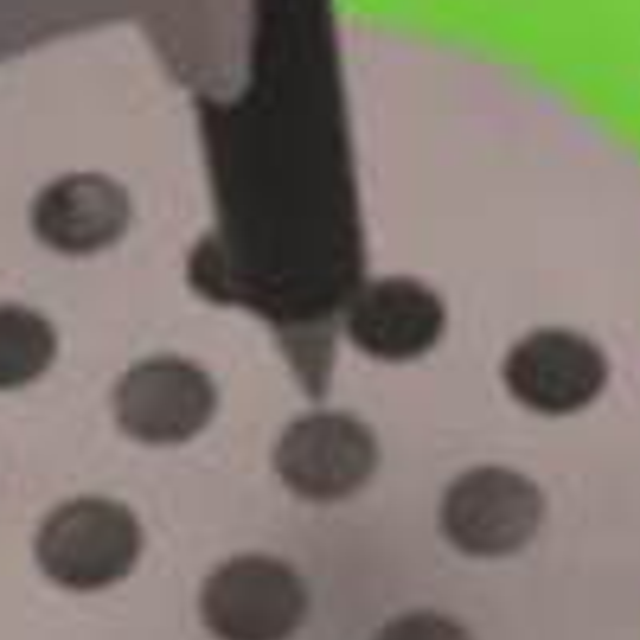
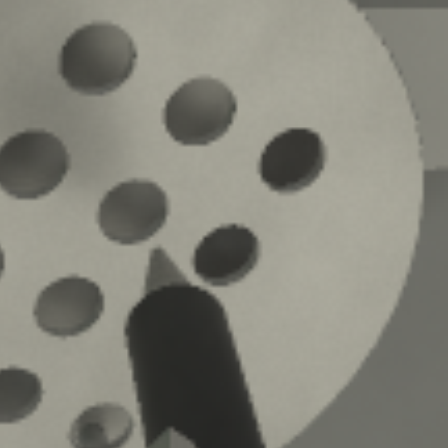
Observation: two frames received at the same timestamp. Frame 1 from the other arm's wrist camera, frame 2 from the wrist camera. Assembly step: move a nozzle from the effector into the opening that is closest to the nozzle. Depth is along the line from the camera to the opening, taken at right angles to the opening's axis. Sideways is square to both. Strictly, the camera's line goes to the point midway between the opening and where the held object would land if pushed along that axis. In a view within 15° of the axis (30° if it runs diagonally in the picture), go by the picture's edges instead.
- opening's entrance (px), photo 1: (326, 455)
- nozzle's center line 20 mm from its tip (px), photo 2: (178, 337)
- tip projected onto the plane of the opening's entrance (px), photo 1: (325, 457)
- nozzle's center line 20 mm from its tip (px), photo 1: (294, 254)
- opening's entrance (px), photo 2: (133, 212)
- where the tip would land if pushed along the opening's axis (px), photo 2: (134, 213)
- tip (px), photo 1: (317, 396)
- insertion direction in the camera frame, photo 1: [-0.03, 0.48, 0.88]
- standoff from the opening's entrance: 11.6 mm
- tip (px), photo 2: (157, 253)
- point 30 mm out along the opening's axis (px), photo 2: (197, 325)
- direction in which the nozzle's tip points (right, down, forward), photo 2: [-0.02, -0.53, 0.85]
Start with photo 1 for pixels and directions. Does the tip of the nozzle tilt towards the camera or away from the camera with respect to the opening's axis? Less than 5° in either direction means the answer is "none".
towards
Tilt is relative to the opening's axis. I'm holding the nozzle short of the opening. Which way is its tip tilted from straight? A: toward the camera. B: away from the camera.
A
